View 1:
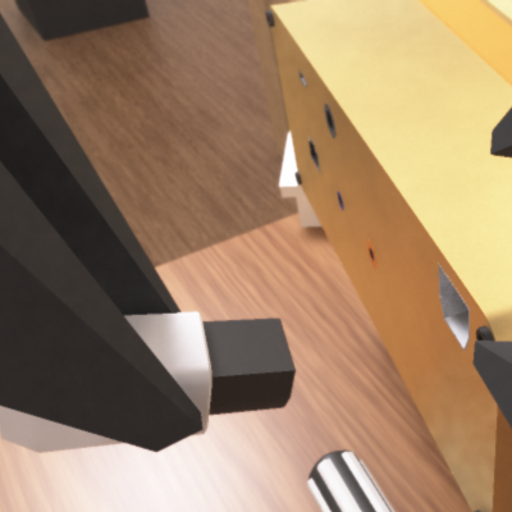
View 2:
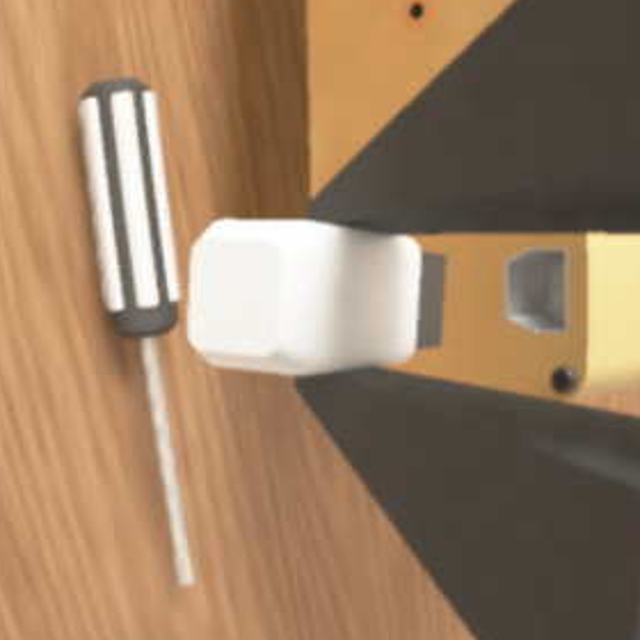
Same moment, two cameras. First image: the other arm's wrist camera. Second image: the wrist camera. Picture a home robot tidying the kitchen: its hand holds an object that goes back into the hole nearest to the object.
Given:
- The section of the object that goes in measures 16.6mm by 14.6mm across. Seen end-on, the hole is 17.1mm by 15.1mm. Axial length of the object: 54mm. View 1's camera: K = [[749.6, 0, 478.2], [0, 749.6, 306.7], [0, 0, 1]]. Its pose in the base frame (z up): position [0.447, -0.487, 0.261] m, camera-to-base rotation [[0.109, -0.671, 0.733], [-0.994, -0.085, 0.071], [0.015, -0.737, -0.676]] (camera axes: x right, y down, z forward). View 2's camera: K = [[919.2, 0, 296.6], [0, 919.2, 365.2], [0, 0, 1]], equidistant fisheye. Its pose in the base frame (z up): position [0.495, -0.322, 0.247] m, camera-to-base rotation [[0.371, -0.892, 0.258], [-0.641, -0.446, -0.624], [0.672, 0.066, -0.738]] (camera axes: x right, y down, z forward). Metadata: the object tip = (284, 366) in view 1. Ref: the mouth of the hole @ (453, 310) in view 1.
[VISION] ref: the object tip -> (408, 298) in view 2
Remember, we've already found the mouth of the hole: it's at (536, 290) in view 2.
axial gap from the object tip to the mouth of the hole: 41.9 mm

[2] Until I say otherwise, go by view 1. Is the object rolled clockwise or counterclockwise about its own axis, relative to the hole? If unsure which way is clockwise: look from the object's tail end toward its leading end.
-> clockwise
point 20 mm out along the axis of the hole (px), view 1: (375, 334)
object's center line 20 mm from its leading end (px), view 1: (189, 373)
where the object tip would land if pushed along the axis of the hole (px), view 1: (454, 314)
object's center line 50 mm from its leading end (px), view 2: (250, 295)
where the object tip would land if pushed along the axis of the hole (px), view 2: (533, 292)

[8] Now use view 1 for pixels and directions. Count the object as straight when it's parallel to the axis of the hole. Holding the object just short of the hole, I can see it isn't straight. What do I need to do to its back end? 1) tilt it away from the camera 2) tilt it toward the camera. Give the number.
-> 1

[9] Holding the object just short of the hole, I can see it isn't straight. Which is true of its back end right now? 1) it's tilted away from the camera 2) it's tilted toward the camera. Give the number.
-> 2
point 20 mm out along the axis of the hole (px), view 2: (481, 292)

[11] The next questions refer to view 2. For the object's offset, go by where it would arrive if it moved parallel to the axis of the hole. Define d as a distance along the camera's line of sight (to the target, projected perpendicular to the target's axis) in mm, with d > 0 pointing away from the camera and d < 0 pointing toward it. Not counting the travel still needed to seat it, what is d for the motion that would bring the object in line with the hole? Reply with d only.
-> -0.7

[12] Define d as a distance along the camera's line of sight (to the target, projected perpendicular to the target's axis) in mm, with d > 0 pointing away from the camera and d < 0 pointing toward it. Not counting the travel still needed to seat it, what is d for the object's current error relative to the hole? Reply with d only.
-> 0.7
